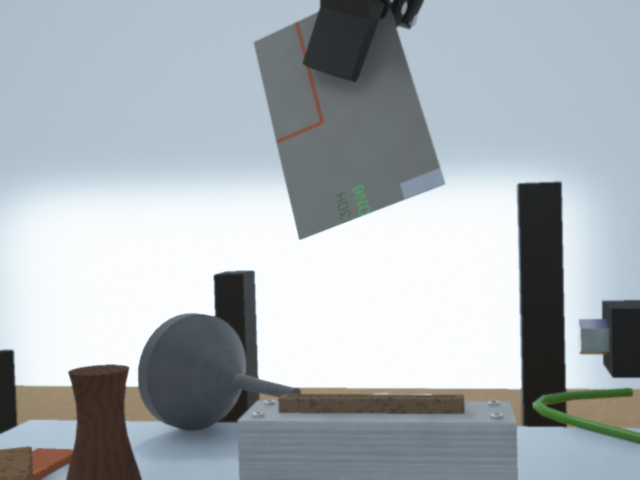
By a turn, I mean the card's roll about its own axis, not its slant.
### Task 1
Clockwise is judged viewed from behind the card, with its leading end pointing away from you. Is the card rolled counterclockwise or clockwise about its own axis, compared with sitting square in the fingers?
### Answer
Counterclockwise
